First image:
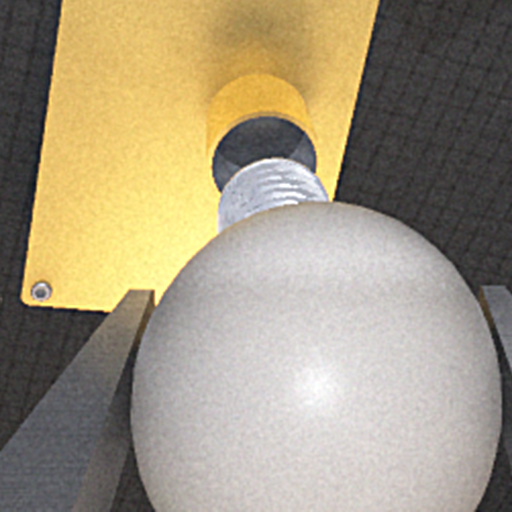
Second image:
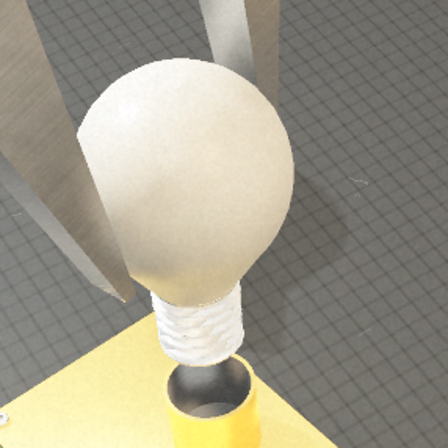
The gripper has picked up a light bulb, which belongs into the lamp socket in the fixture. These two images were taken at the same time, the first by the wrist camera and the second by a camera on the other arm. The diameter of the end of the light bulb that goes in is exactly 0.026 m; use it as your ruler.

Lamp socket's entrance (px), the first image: (264, 165)
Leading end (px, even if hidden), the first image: (272, 207)
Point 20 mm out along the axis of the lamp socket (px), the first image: (271, 202)
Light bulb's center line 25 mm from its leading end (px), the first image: (287, 267)
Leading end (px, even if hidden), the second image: (201, 337)
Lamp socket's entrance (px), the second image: (208, 384)
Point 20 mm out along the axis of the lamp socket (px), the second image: (202, 342)
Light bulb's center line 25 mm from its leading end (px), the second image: (193, 276)
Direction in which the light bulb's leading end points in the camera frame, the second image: [0.11, 0.63, 0.77]
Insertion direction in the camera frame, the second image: [0.13, 0.60, 0.79]
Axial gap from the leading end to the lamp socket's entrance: 22 mm
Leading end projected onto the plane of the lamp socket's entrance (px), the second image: (208, 384)
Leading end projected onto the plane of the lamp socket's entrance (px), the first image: (264, 165)
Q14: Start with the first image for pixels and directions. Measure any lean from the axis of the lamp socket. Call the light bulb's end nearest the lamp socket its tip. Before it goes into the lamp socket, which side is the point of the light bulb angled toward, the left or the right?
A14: It's angled toward the left.
